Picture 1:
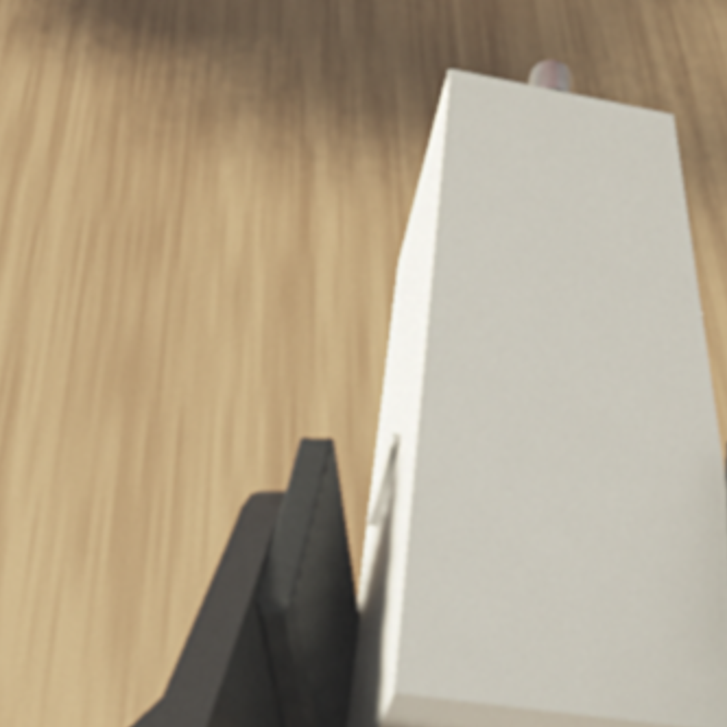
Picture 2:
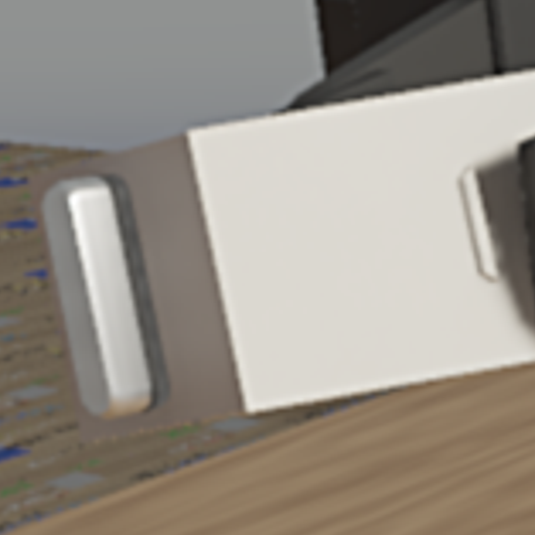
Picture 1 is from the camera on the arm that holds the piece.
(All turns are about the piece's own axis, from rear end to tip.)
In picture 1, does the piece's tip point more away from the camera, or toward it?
Away

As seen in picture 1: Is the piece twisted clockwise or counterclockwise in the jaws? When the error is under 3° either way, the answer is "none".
Clockwise
